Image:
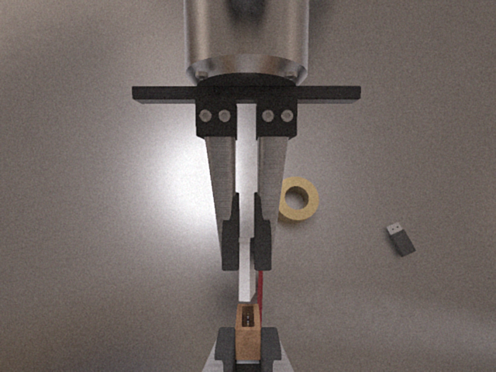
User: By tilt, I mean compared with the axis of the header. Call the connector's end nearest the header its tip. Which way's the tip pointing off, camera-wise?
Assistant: Toward the camera.
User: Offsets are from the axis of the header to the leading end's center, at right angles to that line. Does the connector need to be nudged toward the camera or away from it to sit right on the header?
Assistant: Toward it
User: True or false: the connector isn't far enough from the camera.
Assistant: False
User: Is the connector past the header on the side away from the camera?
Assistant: Yes
